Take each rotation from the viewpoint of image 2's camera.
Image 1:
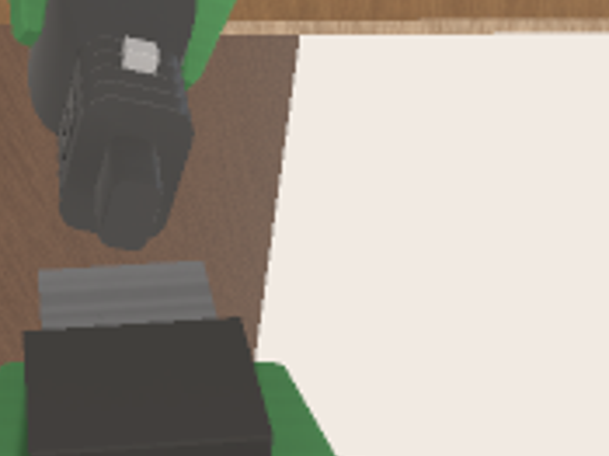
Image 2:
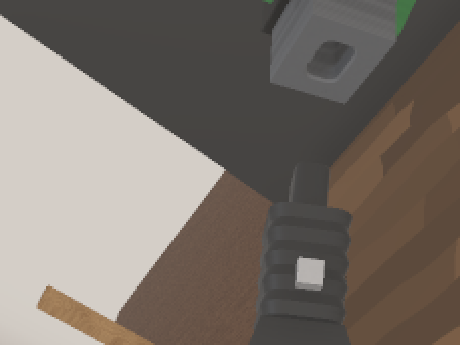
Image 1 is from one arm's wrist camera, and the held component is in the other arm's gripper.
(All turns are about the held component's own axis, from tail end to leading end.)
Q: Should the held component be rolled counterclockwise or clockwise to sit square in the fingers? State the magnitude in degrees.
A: counterclockwise, 8 degrees
